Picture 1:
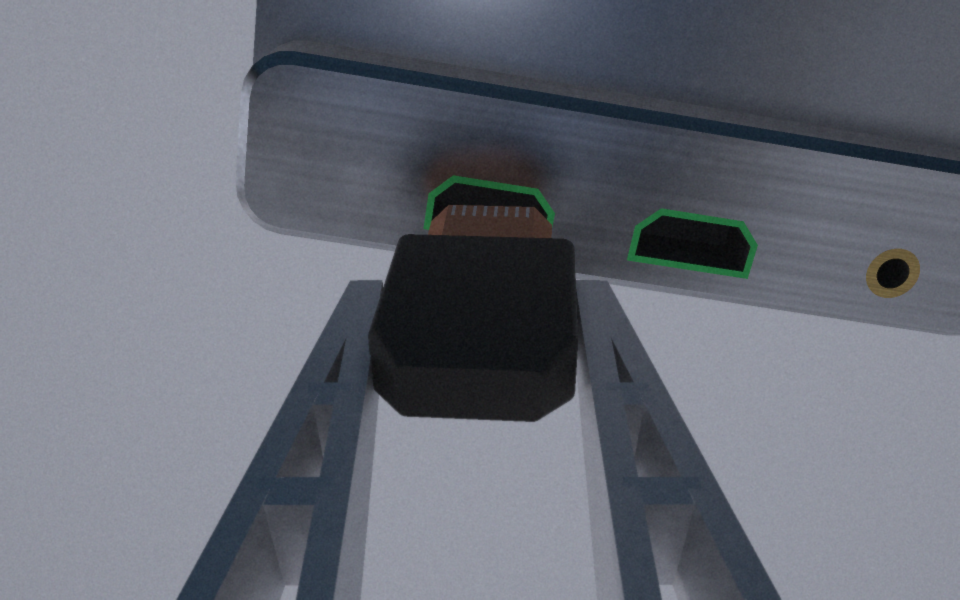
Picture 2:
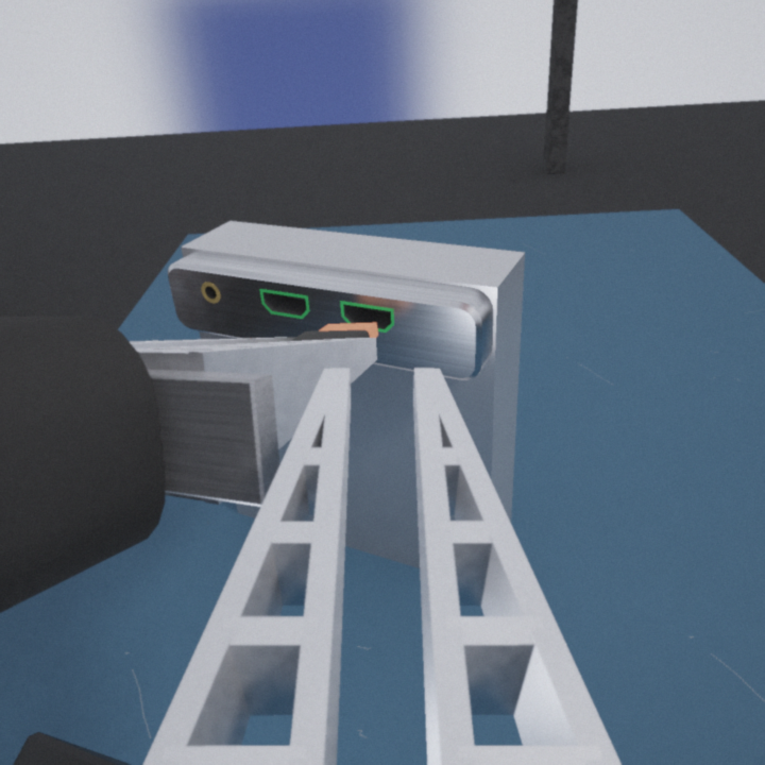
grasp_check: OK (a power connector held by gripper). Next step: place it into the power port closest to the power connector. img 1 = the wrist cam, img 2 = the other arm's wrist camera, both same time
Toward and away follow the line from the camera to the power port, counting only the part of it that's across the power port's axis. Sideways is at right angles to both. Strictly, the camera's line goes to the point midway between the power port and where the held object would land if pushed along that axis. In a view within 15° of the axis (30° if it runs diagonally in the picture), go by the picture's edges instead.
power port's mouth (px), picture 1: x=490, y=210
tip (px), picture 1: x=491, y=226
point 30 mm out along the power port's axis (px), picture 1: x=493, y=276
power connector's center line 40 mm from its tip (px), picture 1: x=471, y=375
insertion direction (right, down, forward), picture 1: [0.00, -0.40, 0.92]
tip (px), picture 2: x=354, y=333
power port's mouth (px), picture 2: x=367, y=317
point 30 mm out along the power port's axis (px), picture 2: x=327, y=354
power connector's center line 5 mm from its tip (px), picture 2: x=348, y=337
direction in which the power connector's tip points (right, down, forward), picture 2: [0.38, -0.37, 0.85]
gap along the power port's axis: 11 mm
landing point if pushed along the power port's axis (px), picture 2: x=368, y=319
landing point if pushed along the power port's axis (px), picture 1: x=490, y=204

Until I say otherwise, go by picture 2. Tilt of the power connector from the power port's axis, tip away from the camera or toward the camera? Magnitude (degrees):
away, 8°

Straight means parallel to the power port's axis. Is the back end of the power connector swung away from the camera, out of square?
No

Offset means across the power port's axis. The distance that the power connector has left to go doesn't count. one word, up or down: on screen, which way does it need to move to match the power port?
up

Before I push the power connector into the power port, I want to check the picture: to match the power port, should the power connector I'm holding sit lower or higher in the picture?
higher

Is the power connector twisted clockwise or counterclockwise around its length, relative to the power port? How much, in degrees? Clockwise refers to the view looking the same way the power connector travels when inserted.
counterclockwise, 9°
